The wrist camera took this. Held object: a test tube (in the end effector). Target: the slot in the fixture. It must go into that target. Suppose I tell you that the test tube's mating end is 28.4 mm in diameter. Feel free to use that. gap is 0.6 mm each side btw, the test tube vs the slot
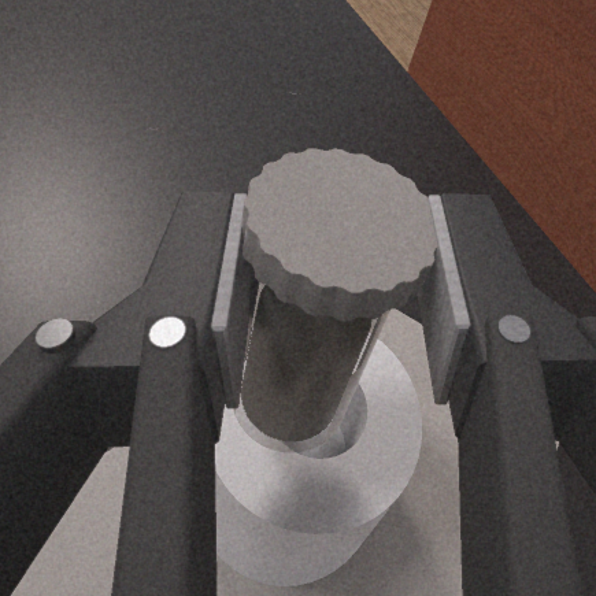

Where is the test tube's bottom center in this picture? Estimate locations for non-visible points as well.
(289, 396)
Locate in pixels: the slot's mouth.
(318, 405)
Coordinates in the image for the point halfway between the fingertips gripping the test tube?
(336, 236)
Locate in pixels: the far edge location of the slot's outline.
(333, 362)
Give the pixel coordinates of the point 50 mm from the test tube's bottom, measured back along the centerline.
(329, 265)
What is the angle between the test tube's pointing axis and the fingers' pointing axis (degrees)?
89°
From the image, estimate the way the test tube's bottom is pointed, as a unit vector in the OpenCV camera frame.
[-0.23, 0.75, 0.62]
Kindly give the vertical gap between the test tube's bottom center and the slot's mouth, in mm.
23.0 mm
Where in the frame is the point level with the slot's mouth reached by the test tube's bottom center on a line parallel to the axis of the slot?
(276, 436)
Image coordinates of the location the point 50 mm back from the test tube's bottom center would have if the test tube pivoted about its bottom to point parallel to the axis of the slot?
(332, 271)
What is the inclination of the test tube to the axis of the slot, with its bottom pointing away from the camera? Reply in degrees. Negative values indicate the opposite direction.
-1
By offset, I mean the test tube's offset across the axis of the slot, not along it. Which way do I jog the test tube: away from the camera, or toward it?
away
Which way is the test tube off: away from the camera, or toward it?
toward
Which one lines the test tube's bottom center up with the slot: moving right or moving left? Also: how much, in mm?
Right, 8.1 mm
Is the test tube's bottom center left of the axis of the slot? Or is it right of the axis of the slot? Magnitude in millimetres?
Left, 8.1 mm
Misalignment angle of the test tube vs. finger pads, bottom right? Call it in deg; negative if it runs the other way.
-10
